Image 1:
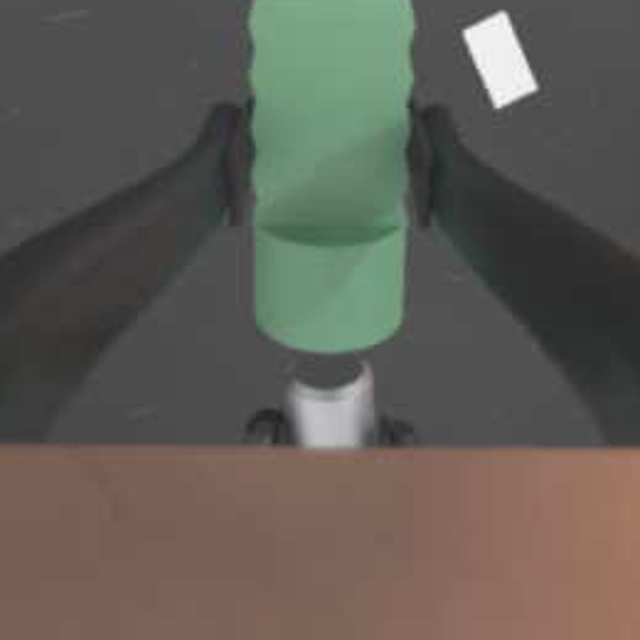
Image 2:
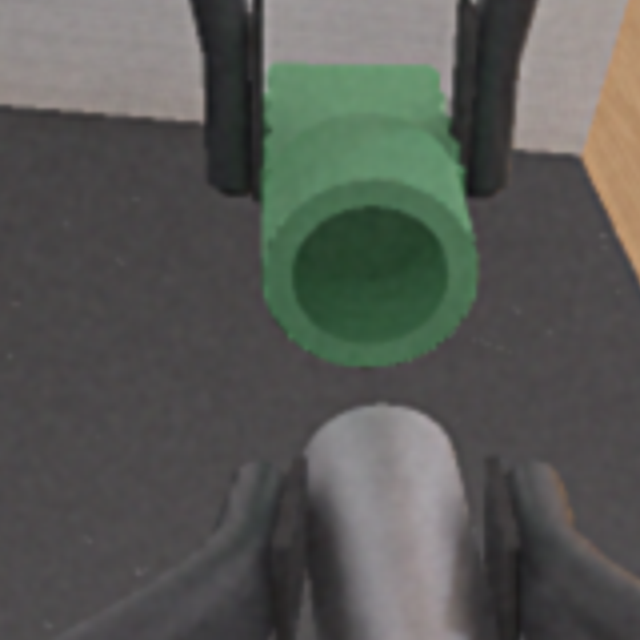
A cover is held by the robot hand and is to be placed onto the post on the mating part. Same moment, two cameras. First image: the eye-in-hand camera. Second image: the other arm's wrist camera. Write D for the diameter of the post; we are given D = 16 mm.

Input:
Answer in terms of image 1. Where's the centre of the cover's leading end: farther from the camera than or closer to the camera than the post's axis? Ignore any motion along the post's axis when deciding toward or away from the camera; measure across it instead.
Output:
Closer

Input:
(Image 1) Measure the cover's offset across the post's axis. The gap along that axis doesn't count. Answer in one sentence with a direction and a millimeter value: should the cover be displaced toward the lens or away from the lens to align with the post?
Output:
It should be displaced 12.3 mm away from the lens.

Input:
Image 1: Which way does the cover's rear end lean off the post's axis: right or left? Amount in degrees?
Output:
2° right

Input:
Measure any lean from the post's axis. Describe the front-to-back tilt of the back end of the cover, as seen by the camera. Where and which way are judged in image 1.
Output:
Leaning toward the camera

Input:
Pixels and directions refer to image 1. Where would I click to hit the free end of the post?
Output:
[328, 369]

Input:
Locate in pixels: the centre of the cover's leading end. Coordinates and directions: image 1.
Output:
[328, 311]

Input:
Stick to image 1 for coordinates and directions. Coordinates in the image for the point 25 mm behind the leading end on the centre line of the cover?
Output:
[330, 167]

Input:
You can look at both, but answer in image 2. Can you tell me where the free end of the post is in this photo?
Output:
[376, 463]

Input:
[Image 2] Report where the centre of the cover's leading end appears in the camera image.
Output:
[370, 277]

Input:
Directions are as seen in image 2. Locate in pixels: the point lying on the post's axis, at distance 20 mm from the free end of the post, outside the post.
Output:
[359, 364]

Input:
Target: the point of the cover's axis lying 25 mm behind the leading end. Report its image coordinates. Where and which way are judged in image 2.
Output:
[360, 178]

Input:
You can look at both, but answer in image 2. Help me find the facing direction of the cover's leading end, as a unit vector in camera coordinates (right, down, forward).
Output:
[0.07, 0.52, -0.85]

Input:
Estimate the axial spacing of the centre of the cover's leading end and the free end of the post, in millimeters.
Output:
17.9

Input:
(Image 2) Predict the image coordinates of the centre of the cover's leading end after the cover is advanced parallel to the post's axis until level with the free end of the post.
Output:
[388, 359]

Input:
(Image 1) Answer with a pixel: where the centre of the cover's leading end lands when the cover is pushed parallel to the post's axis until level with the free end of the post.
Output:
[332, 410]
